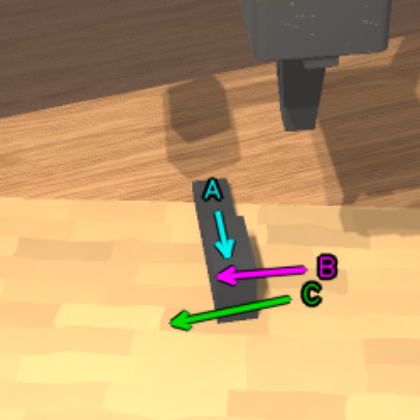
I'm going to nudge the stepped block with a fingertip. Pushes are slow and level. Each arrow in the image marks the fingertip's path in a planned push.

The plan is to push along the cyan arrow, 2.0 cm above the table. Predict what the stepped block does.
It slides along with almost no turn.
